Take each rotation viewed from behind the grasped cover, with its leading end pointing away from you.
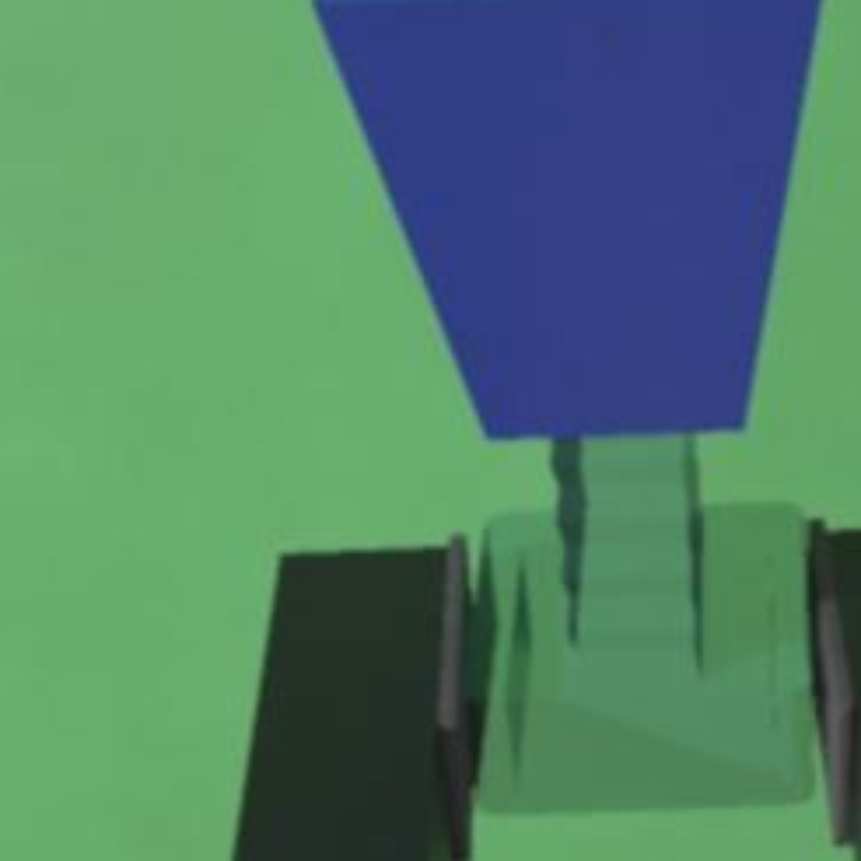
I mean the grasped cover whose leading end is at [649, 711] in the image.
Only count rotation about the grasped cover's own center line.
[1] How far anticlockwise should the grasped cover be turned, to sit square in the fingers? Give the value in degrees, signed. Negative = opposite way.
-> 3
